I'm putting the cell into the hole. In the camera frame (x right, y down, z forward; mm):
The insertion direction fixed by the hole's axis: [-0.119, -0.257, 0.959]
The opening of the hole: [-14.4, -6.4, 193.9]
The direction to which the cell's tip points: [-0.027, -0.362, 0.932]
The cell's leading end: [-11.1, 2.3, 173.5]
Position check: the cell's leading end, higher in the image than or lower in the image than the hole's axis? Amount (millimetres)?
lower, 3.2 mm
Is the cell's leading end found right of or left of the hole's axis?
right
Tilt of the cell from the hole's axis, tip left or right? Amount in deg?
right, 5°
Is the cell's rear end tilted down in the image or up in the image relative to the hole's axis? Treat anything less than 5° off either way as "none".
down
